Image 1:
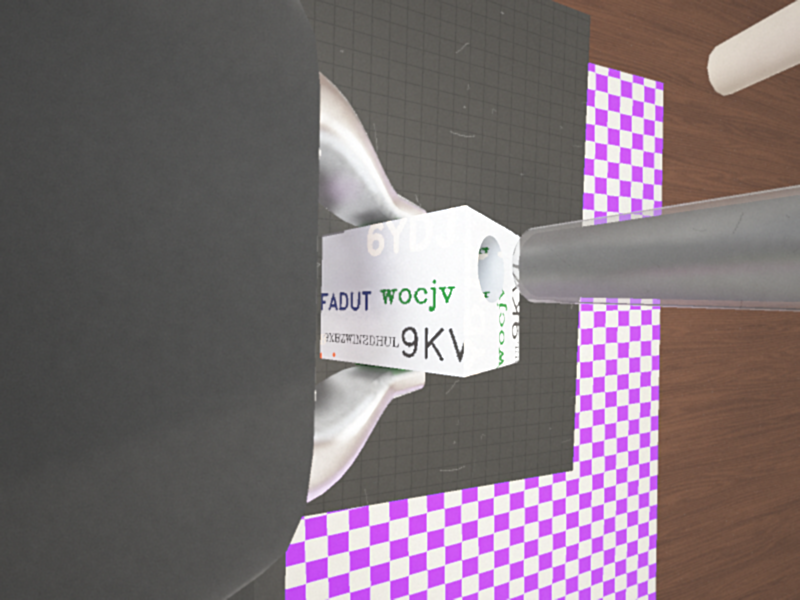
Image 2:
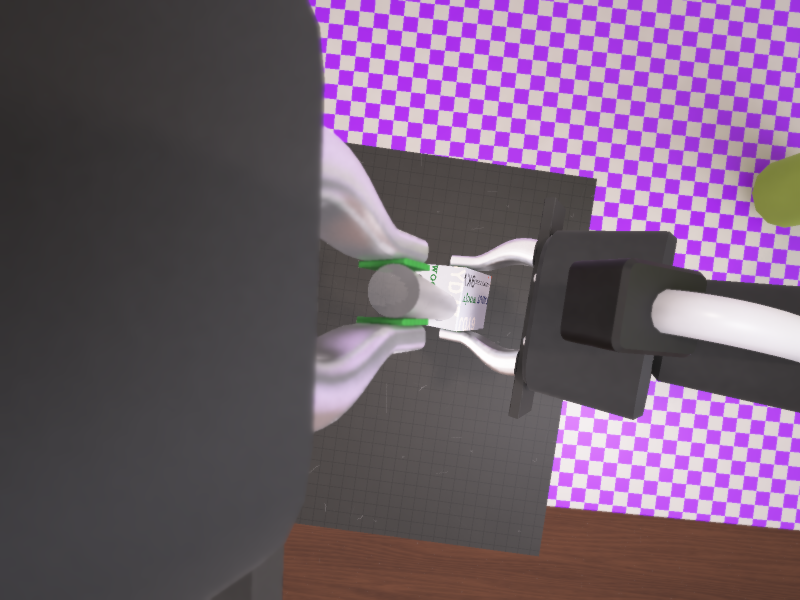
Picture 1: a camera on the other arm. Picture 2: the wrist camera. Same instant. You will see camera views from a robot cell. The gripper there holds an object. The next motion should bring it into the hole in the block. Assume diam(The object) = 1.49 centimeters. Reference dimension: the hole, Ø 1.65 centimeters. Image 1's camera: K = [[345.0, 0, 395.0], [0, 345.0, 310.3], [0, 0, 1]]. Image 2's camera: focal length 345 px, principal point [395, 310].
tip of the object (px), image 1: [532, 265]
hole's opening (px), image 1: [491, 269]
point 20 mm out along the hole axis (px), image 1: [584, 262]
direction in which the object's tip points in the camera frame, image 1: [-0.58, -0.05, 0.82]
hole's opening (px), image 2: [439, 306]
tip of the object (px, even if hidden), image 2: [443, 306]
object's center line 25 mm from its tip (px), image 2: [436, 304]
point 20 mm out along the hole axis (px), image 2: [423, 305]
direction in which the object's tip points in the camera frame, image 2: [0.27, 0.03, 0.96]
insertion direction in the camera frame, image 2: [0.54, 0.02, 0.84]
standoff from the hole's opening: 11.9 mm
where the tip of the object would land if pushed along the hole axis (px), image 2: [452, 307]
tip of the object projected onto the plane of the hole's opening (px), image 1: [477, 269]
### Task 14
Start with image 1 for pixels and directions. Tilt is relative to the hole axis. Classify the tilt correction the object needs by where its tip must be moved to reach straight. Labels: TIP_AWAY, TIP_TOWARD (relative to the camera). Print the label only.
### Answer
TIP_TOWARD
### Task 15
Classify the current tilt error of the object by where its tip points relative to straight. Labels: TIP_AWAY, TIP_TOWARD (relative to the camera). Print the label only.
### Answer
TIP_AWAY
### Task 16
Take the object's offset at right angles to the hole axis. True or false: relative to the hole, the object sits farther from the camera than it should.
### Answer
False
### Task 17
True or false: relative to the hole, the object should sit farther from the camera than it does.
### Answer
True
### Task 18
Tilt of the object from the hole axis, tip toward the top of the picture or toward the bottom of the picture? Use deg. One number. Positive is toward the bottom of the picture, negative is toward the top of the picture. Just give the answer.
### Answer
-1
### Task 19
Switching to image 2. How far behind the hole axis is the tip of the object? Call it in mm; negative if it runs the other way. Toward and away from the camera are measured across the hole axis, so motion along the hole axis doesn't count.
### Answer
-8.1
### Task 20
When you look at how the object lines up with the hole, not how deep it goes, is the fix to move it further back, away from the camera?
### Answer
Yes
